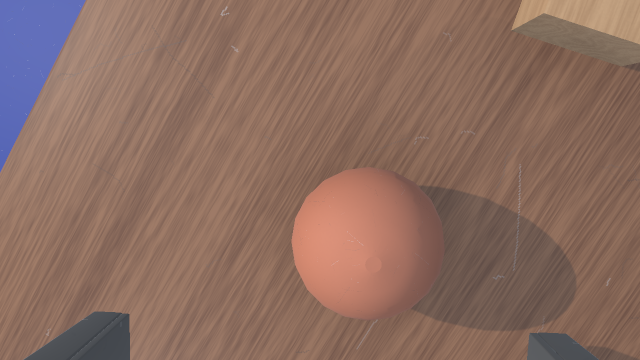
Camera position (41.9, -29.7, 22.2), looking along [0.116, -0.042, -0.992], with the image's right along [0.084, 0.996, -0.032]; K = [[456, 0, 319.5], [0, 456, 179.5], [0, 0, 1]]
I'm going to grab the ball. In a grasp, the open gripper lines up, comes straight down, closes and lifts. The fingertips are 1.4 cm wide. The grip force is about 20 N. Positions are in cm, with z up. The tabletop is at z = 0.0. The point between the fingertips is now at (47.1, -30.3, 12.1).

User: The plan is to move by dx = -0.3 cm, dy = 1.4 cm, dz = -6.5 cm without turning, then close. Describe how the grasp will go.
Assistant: It slips out of the fingers as they lift.

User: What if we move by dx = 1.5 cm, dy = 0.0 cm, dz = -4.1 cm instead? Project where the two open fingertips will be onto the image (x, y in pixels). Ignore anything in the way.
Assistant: (191, 327) and (475, 341)

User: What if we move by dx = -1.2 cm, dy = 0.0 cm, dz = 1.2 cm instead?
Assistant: (97, 313) and (548, 334)

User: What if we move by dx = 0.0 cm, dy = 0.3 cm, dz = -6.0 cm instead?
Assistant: (211, 263) and (465, 275)
